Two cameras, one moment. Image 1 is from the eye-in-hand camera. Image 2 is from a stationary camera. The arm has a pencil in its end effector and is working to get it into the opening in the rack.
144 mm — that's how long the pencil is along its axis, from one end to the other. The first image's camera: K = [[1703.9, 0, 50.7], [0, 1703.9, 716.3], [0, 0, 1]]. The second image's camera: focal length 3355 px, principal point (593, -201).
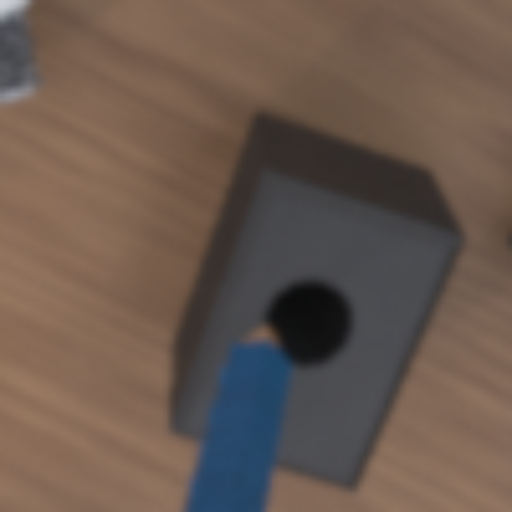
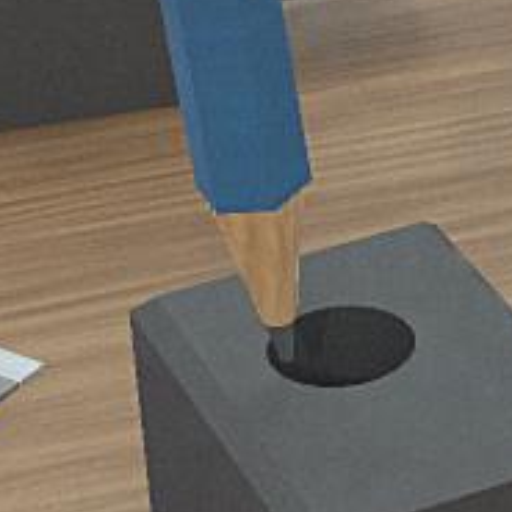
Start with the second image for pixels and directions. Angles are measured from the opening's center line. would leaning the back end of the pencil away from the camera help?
yes
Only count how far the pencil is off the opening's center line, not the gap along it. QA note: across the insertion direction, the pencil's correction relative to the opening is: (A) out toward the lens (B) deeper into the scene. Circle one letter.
B
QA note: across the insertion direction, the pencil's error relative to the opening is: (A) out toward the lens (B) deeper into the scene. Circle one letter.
A
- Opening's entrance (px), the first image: (308, 324)
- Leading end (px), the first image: (265, 328)
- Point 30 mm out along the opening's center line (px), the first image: (321, 398)
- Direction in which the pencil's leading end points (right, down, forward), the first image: [0.18, -0.51, 0.84]
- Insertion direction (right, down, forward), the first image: [0.07, -0.50, 0.86]
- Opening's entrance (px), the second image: (341, 345)
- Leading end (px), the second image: (286, 359)
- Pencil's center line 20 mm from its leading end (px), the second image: (249, 158)
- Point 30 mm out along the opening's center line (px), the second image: (315, 26)
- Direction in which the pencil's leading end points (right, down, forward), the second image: [0.11, 0.88, 0.47]
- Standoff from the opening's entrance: 1.6 mm
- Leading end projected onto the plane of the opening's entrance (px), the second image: (288, 375)
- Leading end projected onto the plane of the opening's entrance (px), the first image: (265, 325)
